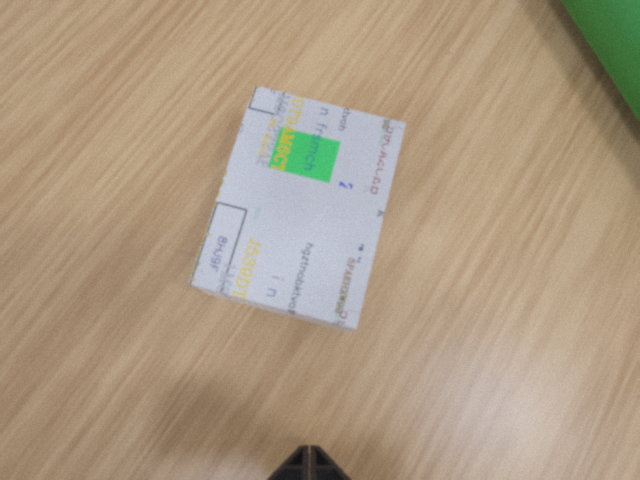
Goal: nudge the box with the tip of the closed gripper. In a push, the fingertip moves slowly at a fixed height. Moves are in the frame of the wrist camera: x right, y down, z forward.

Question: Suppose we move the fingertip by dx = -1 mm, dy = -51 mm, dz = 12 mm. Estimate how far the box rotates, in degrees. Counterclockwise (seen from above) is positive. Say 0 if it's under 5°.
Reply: 0

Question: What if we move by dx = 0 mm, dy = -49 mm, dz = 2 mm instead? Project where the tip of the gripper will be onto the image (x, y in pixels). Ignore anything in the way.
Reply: (309, 293)
